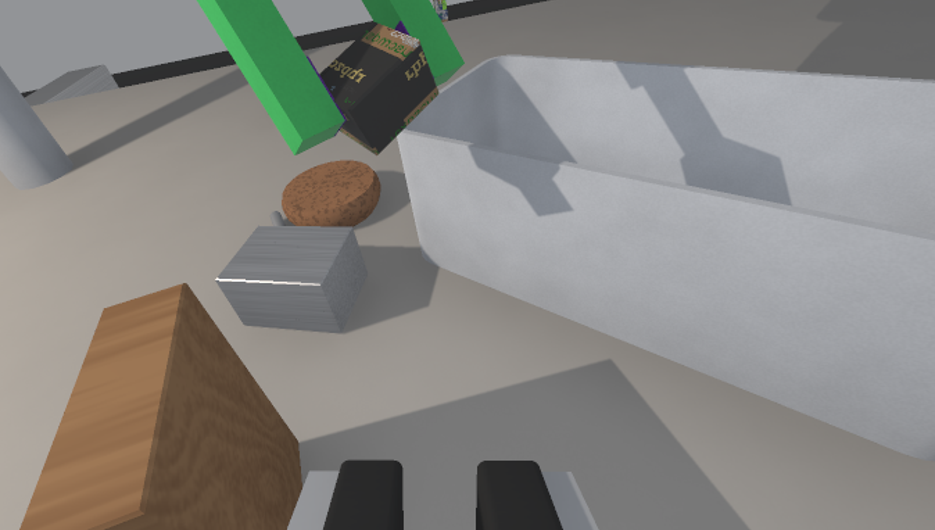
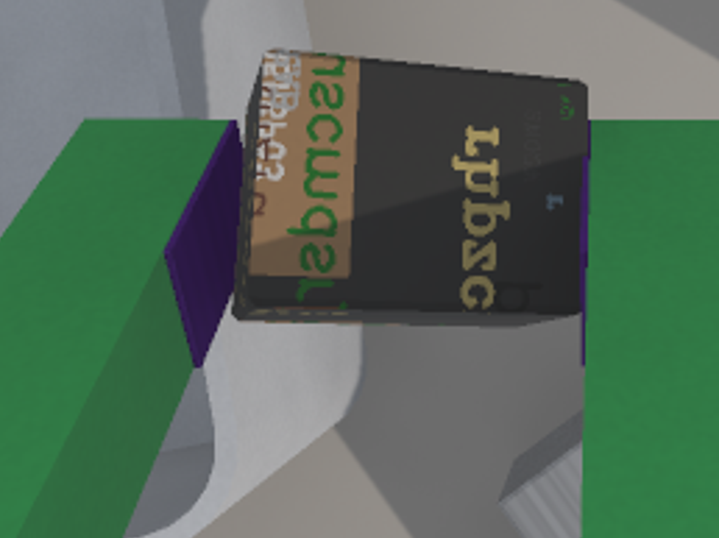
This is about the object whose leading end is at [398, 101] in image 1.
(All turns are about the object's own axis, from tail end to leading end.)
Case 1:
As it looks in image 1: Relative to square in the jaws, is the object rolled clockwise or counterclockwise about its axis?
Counterclockwise
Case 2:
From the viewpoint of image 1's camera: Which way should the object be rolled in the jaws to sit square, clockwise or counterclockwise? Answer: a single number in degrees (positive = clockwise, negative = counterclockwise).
+21
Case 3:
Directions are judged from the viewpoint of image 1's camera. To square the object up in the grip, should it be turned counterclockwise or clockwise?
Clockwise
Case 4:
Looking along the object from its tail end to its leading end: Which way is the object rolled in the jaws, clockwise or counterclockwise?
Clockwise
